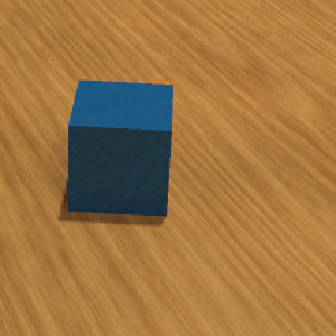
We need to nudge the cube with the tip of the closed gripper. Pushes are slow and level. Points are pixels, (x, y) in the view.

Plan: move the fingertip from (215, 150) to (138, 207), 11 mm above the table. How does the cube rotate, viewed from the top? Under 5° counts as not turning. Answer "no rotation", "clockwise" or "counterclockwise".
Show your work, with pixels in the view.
In the view, it goes mostly left.
The center of mass is at (122, 146). Projected to the push's height, it's at (121, 157).
The push's line passes below the center of mass.
Pushing left, below the center of mass, turns it clockwise.
Answer: clockwise
